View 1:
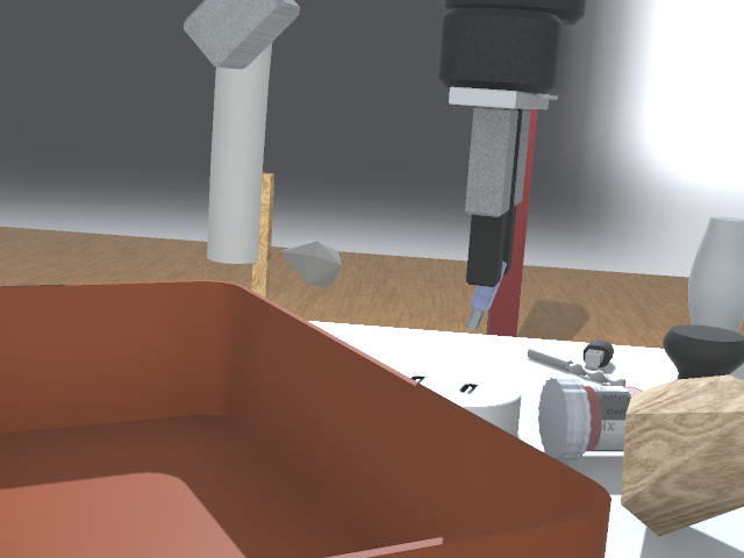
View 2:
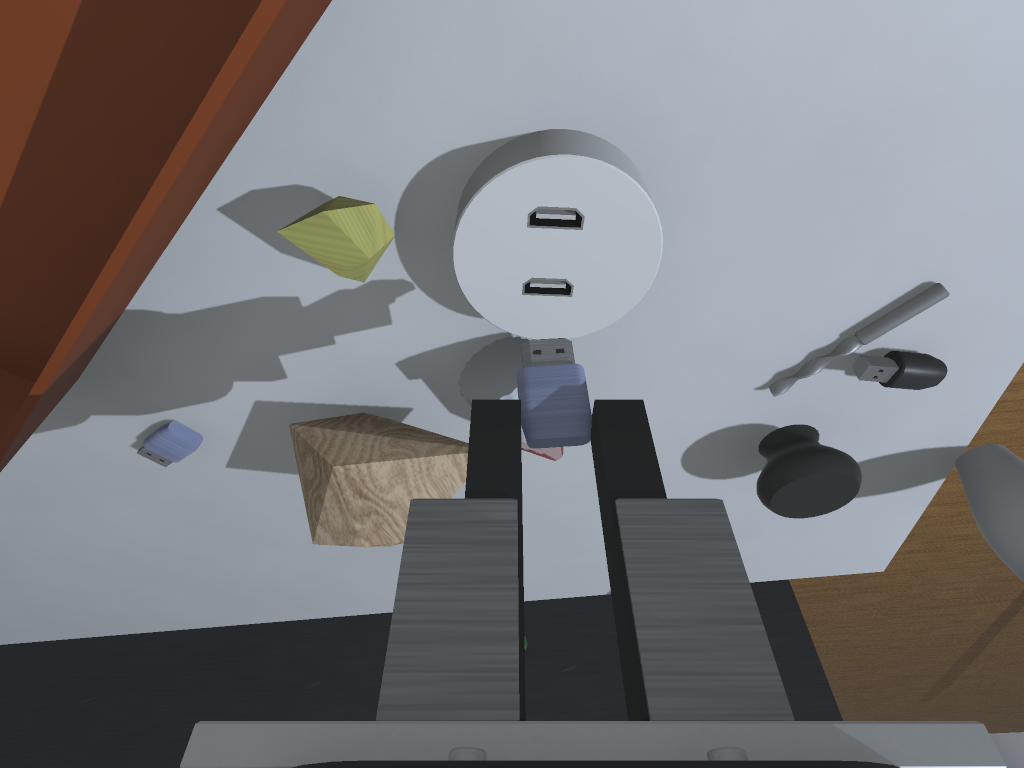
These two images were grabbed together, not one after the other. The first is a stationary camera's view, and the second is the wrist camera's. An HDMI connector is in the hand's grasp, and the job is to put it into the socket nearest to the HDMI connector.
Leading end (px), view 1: [471, 326]
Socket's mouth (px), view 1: [468, 388]
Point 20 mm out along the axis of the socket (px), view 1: [472, 342]
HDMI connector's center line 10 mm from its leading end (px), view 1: [480, 304]
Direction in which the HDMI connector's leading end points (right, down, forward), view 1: [-0.35, 0.92, 0.18]
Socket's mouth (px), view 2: [548, 287]
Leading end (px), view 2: [546, 342]
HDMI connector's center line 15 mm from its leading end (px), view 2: [552, 390]
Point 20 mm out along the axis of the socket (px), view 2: [551, 327]
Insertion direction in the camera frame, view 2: [0.00, -0.71, 0.71]
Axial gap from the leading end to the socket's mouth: 27 mm
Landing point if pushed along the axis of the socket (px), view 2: [542, 286]
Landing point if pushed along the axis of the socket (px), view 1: [466, 389]
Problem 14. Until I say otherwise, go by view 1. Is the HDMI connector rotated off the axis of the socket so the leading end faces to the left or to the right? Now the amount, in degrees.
17.0° left
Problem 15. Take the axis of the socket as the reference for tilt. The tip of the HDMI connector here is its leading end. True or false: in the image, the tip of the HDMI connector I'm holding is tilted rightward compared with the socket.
False
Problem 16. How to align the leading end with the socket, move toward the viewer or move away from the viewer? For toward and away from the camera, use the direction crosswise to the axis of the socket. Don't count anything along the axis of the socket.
Away
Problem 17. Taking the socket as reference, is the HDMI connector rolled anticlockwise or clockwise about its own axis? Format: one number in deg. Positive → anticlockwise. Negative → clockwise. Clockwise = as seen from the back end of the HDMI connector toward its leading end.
2.8
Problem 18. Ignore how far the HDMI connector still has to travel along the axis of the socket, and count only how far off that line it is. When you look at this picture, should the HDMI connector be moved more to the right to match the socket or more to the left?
right
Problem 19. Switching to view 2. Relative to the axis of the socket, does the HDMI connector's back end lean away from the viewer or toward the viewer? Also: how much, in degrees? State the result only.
16.9° away
